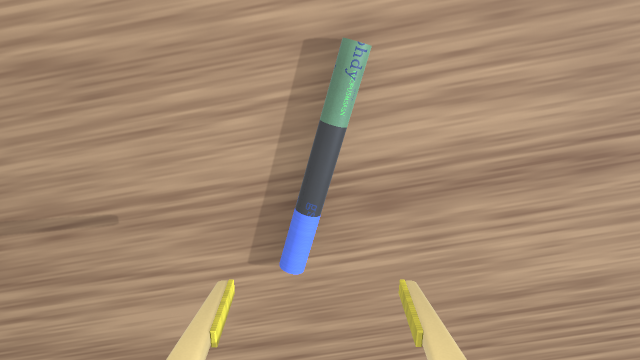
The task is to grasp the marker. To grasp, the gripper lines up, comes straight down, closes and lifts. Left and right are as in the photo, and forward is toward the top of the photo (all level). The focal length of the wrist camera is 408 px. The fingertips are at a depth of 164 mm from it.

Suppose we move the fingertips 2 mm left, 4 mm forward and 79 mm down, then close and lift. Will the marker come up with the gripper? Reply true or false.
false

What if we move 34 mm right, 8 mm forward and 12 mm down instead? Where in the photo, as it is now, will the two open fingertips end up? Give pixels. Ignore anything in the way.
(319, 253) and (475, 253)

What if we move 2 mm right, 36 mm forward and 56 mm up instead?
(190, 289) and (460, 289)

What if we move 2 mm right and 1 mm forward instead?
(240, 284) and (404, 284)

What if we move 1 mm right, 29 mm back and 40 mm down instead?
(255, 289) and (383, 289)
